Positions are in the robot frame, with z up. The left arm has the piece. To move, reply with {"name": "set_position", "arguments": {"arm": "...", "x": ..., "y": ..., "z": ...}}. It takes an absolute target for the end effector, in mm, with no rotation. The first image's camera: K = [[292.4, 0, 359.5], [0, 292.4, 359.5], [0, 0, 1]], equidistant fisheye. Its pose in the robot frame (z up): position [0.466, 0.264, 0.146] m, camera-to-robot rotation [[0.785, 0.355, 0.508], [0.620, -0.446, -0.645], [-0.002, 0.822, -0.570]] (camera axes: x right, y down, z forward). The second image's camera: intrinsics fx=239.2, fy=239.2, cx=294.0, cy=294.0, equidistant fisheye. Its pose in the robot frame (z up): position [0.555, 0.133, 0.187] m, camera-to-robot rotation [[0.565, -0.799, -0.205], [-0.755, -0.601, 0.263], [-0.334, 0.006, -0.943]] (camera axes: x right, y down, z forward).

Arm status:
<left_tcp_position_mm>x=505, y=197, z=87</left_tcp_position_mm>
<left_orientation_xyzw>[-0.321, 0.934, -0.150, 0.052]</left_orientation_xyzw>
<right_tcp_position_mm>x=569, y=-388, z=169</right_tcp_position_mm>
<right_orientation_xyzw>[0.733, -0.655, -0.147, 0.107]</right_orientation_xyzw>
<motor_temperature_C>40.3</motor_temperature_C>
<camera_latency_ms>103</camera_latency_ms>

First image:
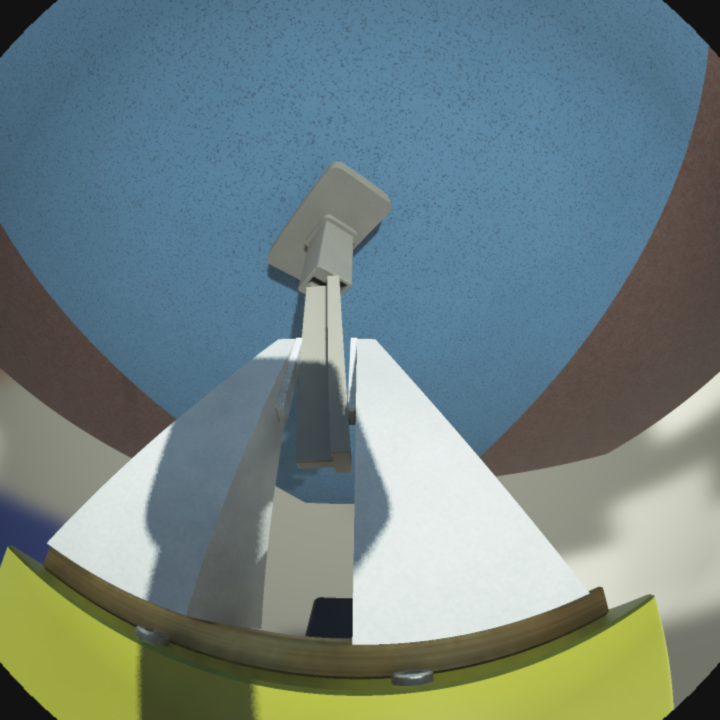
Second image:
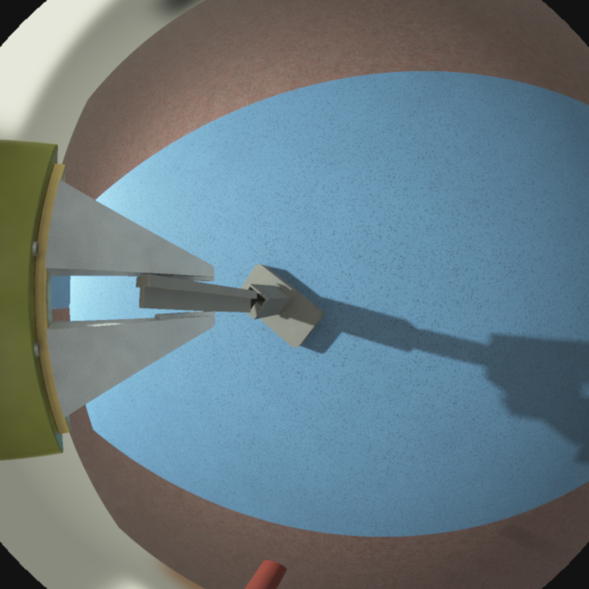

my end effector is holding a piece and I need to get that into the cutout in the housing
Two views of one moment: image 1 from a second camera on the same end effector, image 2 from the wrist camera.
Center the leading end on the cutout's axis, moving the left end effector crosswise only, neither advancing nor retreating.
{"name": "set_position", "arguments": {"arm": "left", "x": 506, "y": 196, "z": 87}}
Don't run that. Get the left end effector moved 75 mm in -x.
{"name": "set_position", "arguments": {"arm": "left", "x": 430, "y": 197, "z": 87}}
